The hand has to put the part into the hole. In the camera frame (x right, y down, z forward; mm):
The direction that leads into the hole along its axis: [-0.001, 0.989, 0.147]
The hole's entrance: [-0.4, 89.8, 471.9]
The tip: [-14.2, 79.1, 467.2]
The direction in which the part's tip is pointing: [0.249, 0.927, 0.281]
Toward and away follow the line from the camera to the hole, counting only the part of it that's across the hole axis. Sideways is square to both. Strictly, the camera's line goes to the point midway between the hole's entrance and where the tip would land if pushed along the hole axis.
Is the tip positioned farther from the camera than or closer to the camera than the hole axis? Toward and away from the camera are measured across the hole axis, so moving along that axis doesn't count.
Closer
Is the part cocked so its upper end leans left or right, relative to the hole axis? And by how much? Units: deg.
Left, 15°
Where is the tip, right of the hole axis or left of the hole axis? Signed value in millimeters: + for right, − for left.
-13.8
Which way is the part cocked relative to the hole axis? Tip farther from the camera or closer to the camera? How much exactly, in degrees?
Farther, 8°
